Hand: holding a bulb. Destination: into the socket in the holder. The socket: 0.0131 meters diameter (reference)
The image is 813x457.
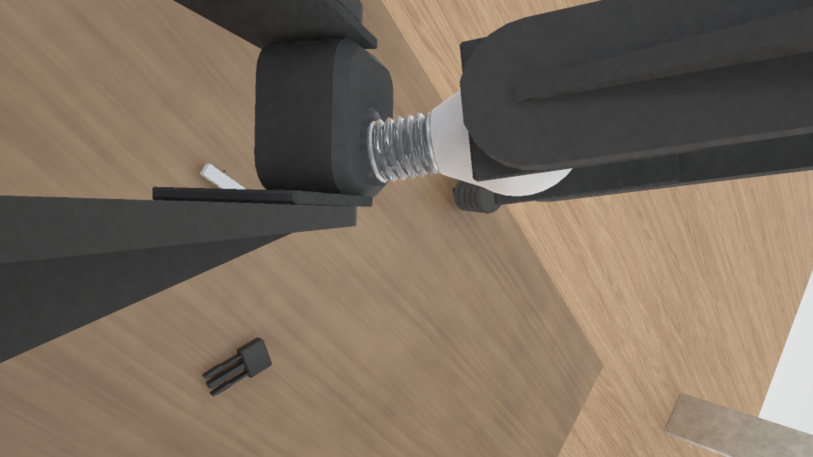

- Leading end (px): x=377, y=152
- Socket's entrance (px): x=372, y=143
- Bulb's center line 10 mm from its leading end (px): x=428, y=143
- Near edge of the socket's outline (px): x=359, y=143
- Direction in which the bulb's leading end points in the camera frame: [-0.96, 0.12, 0.27]
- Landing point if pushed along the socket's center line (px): x=371, y=152
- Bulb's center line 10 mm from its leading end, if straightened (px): x=428, y=152
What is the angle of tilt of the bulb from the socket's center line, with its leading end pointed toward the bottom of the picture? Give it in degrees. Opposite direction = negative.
9
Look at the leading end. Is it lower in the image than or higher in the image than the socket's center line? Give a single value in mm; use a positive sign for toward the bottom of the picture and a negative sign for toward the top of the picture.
1.6
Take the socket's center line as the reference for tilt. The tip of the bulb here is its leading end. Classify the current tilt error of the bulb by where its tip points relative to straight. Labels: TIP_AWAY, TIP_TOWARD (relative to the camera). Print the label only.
TIP_TOWARD
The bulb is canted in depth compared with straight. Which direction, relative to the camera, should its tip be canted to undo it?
Away from the camera
